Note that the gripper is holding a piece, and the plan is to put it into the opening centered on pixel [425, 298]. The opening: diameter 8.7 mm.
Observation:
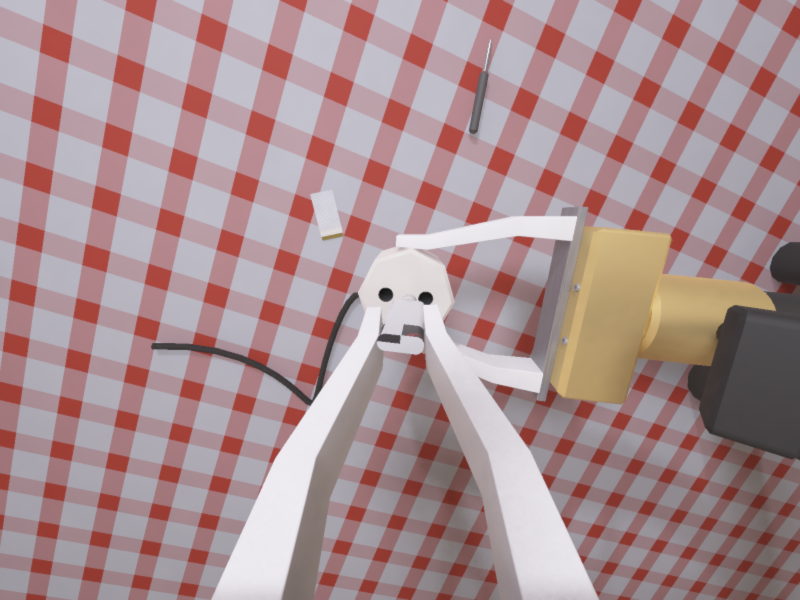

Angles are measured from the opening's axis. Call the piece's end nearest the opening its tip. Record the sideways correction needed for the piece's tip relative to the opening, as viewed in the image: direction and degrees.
Left, 2.9°
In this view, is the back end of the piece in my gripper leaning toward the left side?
Yes
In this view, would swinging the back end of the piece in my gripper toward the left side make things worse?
Yes
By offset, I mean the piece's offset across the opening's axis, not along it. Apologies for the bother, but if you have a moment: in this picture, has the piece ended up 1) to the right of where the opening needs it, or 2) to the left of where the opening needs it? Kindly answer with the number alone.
2
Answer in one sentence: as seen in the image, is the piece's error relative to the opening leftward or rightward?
Its error is leftward.
